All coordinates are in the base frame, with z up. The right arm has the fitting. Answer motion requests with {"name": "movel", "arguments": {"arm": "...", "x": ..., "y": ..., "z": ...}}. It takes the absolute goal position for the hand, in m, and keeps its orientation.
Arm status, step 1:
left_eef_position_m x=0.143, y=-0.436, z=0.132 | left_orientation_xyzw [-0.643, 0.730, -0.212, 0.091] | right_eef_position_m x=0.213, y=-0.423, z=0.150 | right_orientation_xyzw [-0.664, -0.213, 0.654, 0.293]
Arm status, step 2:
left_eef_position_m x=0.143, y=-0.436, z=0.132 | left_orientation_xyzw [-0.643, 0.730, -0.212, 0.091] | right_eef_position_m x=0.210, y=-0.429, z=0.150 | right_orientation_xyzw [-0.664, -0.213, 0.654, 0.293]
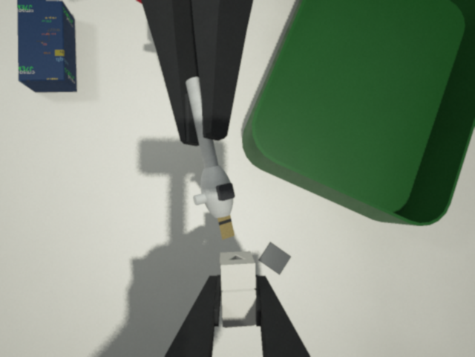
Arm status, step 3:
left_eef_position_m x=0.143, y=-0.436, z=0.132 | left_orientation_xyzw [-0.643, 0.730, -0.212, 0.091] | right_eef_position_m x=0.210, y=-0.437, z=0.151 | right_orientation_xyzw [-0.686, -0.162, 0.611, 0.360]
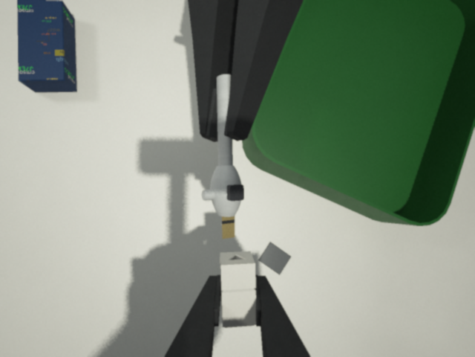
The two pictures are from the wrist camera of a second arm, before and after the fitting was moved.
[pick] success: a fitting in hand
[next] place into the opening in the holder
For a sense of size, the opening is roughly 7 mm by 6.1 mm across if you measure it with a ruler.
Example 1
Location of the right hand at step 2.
x=0.210, y=-0.429, z=0.150
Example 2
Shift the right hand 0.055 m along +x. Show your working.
Now at x=0.210, y=-0.437, z=0.151
Move by x=0.055, y=0.000, z=0.000
x: 0.210 + 0.055 = 0.265
y: -0.437 + 0.000 = -0.437
z: 0.151 + 0.000 = 0.151
=> {"name": "movel", "arguments": {"arm": "right", "x": 0.265, "y": -0.437, "z": 0.151}}
